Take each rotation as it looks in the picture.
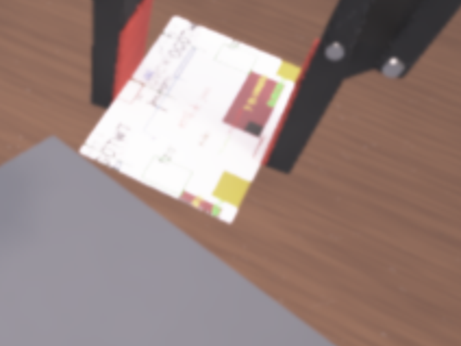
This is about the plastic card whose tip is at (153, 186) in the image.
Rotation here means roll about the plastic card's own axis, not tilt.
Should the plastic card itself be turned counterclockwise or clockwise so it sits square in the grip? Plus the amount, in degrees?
6 deg counterclockwise
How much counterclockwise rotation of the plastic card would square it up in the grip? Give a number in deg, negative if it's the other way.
6
